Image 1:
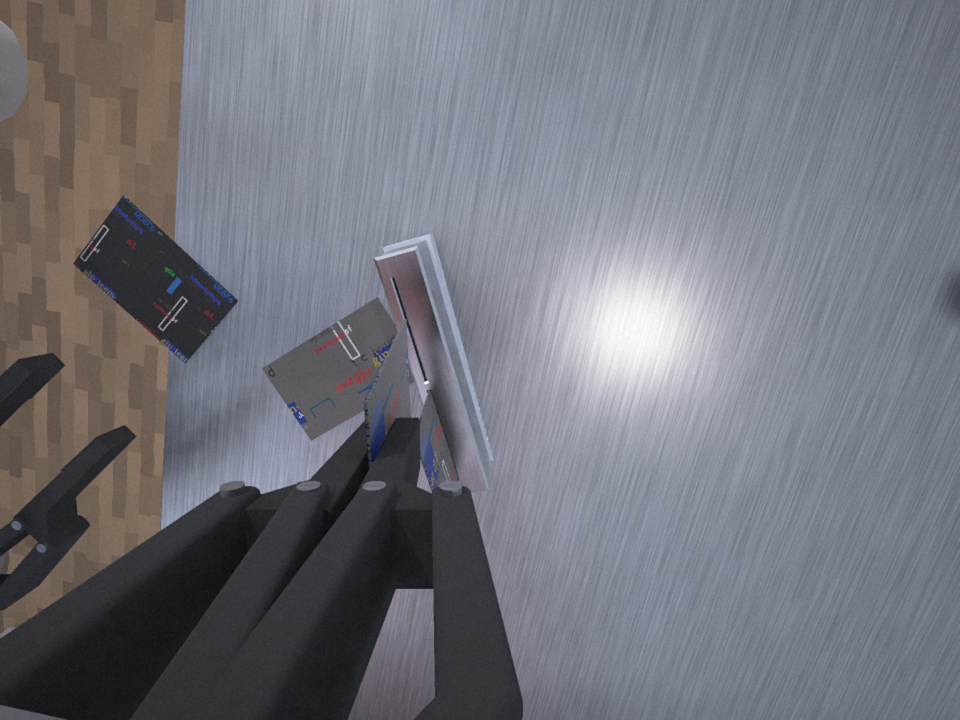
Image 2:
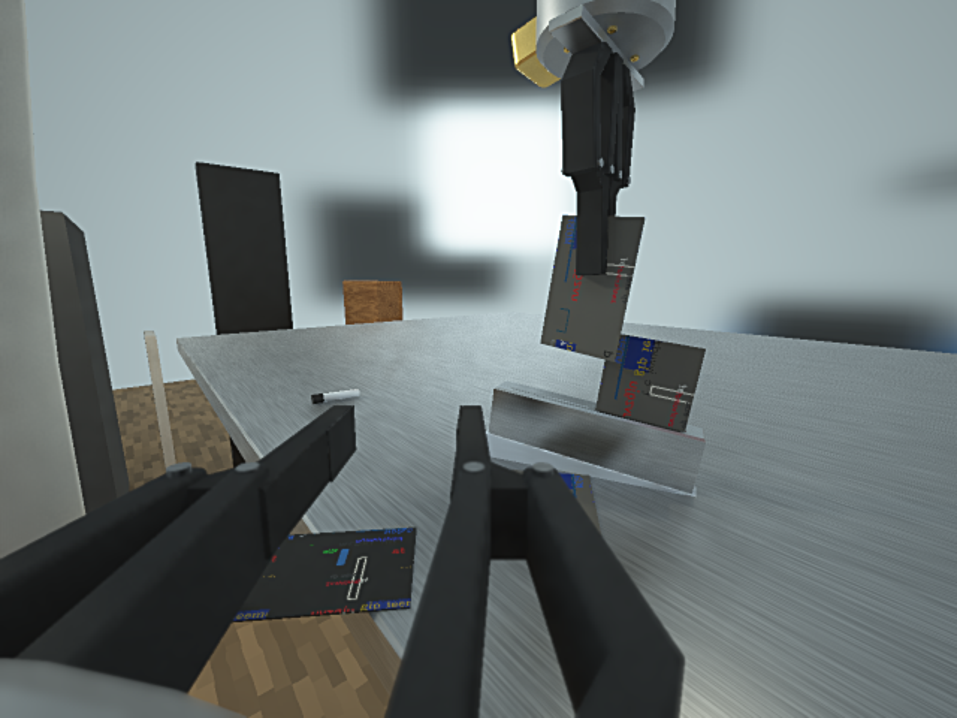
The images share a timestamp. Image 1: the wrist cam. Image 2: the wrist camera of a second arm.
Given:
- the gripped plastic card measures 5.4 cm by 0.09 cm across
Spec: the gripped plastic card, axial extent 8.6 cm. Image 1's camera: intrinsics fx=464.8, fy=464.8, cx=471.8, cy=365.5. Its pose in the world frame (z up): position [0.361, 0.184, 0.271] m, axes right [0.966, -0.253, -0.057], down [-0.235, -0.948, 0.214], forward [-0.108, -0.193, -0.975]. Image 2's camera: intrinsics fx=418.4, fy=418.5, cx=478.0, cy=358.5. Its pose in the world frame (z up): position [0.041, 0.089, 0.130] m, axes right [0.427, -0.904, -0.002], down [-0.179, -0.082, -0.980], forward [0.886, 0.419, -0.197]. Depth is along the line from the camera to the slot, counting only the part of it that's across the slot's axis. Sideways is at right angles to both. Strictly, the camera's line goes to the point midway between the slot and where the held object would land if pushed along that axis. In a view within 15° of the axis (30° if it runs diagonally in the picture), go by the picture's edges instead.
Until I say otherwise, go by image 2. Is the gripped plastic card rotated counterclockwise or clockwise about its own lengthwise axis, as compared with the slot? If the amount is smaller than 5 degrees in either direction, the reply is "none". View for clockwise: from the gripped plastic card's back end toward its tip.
clockwise
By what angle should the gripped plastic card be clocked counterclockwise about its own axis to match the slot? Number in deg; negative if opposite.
+15.0
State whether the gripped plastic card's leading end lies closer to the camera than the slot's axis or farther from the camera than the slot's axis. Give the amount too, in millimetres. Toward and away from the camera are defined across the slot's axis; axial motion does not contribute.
closer, 2.1 mm
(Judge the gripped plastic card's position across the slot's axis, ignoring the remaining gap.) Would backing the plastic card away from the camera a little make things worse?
No
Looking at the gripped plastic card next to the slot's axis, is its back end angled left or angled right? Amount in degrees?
right, 0.9 degrees
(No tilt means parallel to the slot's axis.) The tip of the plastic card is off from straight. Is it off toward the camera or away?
toward
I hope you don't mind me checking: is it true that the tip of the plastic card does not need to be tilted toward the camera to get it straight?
Yes
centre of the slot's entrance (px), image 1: [410, 332]
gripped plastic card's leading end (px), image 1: [408, 380]
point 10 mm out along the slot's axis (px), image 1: [406, 337]
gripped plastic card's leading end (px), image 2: [575, 352]
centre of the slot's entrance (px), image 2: [548, 397]
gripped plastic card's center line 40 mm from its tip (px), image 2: [586, 291]
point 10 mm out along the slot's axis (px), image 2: [550, 383]
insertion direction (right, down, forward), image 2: [-0.11, 0.96, 0.25]
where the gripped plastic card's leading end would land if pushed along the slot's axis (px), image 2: [566, 401]
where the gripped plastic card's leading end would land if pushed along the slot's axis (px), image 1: [418, 355]
